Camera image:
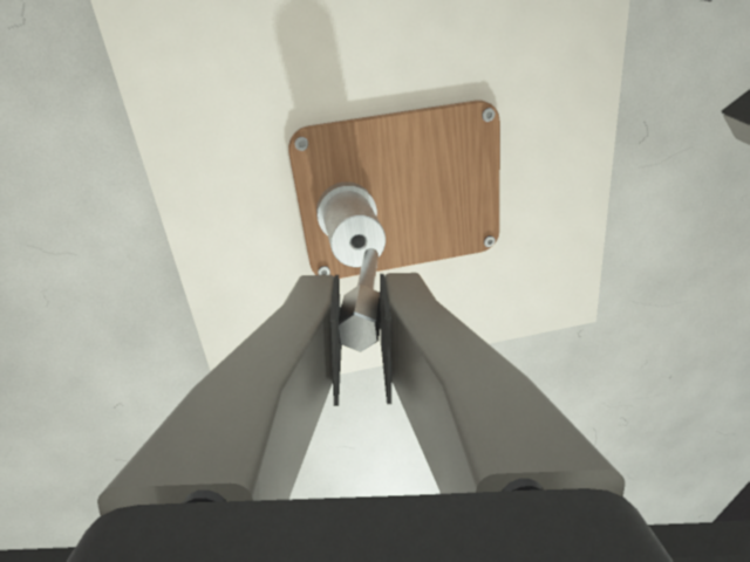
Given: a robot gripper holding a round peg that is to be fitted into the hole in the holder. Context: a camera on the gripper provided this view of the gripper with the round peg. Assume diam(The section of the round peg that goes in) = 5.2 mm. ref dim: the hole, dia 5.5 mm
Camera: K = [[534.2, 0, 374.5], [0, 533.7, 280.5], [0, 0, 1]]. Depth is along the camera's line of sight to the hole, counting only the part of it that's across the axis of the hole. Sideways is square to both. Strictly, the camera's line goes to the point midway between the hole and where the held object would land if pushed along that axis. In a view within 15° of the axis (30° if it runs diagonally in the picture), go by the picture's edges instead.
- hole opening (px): (358, 242)
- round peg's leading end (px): (371, 254)
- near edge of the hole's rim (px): (355, 235)
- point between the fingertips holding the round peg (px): (360, 310)
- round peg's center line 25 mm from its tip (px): (366, 282)
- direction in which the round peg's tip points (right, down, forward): [0.05, -0.38, 0.92]
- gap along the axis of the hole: 8.2 mm
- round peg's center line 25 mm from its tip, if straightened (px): (385, 288)
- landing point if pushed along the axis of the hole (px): (367, 245)
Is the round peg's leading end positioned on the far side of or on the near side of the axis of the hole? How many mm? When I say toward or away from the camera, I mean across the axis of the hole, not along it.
far side, 2.5 mm
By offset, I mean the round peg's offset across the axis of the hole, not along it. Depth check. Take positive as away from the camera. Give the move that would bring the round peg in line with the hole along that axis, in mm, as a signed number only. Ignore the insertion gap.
-2.5
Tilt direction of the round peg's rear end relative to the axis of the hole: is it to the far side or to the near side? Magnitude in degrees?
near side, 9.5°
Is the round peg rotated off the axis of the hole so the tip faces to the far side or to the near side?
far side
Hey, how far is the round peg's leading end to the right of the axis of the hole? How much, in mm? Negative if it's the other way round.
2.4
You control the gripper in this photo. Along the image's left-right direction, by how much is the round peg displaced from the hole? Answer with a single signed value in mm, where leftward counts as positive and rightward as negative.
-2.4 mm
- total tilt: 14.5°
